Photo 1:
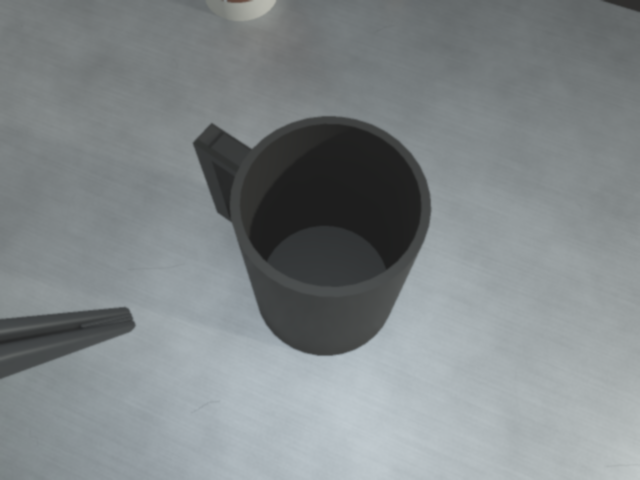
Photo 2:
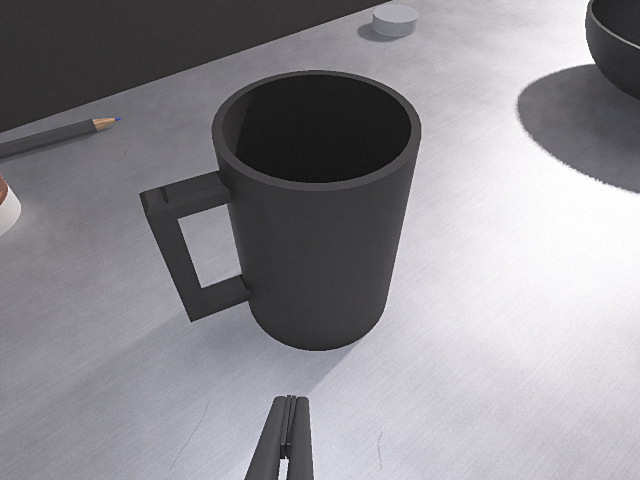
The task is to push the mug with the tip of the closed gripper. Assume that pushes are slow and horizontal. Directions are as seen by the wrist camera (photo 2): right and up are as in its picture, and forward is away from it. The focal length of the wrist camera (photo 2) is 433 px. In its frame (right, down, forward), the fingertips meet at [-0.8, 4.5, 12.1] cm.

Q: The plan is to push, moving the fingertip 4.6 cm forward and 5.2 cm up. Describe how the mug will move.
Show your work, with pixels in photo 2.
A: The push goes from [291, 401] to [298, 222].
In photo 2, it goes mostly up.
The center of mass is at [303, 234]. Projected to the push's height, it's at [302, 200].
The push's line passes through the center of mass.
Pushing up, through the center of mass, slides it with almost no turn.
Answer: It slides along with almost no turn.
